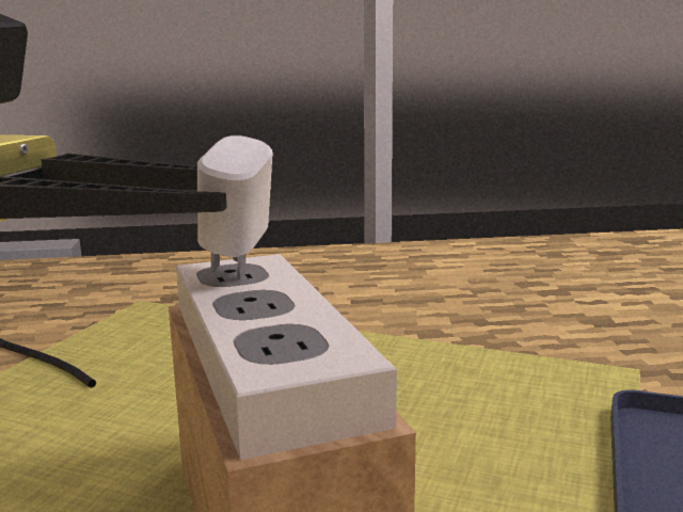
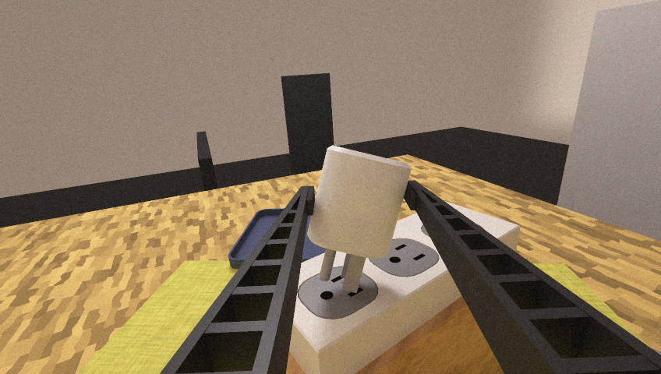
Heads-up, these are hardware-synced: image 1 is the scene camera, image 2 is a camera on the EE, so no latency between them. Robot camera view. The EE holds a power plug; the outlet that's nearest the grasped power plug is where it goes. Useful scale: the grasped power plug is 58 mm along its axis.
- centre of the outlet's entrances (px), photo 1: (232, 274)
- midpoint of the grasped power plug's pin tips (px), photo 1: (232, 266)
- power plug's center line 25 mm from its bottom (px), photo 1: (234, 221)
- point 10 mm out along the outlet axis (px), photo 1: (231, 253)
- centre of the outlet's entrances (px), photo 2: (337, 289)
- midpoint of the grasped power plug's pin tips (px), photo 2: (336, 282)
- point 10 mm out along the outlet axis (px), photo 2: (336, 270)
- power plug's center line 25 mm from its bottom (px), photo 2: (350, 228)
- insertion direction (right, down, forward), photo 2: [0.06, 0.94, 0.34]
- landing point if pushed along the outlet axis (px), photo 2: (337, 289)
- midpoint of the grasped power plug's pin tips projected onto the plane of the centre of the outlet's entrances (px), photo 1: (233, 274)
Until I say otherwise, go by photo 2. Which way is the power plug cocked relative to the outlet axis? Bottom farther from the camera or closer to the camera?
closer
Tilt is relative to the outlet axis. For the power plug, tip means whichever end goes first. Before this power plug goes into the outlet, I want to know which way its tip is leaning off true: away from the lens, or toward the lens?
Toward the lens
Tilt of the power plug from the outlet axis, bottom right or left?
left
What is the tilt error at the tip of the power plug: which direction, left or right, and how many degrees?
Left, 17.2°
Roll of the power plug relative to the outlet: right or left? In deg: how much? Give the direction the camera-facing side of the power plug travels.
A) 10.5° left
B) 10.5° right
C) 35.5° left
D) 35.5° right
C
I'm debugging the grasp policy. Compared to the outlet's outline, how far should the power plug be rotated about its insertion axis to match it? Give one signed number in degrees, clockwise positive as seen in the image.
-35.5°
